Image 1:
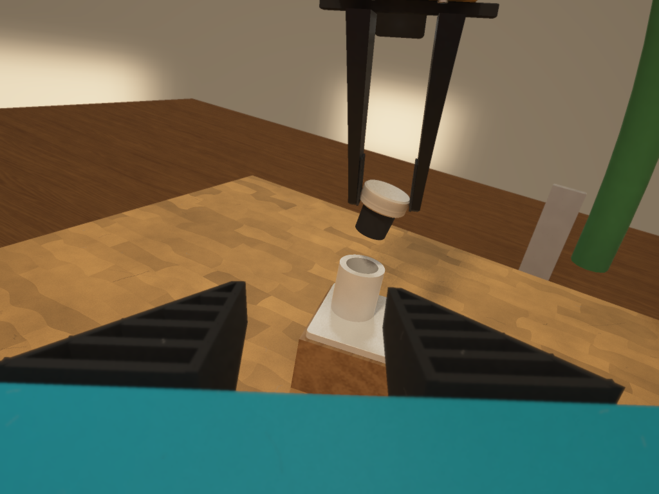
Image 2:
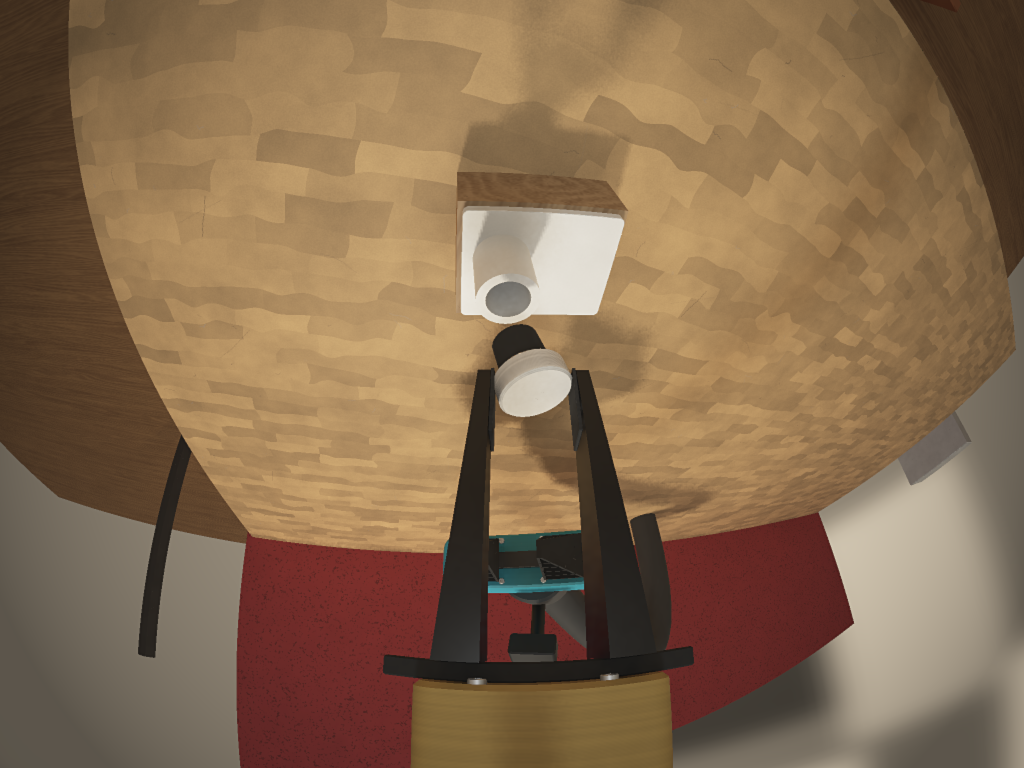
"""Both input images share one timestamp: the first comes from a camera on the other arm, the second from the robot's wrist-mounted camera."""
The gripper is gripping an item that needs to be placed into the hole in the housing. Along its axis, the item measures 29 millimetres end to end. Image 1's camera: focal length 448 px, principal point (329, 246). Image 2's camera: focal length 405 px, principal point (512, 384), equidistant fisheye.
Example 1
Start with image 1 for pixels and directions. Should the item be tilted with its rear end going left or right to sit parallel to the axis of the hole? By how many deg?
Left, 10°

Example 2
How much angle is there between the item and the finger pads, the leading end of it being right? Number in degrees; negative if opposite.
-17

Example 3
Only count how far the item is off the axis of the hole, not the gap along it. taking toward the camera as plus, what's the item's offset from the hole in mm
+1.9 mm

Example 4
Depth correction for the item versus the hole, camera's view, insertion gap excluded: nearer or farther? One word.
farther
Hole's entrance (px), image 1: (362, 265)
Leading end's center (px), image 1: (370, 231)
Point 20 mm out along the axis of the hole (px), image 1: (368, 238)
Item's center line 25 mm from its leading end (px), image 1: (385, 196)
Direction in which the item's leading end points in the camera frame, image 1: [-0.34, 0.83, 0.45]
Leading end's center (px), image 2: (514, 341)
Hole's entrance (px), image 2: (508, 299)
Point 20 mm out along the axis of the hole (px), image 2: (513, 329)
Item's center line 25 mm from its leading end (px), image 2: (534, 387)
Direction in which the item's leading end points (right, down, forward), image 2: [-0.29, -0.75, 0.59]
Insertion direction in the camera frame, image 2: [-0.11, -0.78, 0.62]
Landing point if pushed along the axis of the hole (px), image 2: (508, 303)
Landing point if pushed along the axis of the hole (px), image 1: (362, 266)
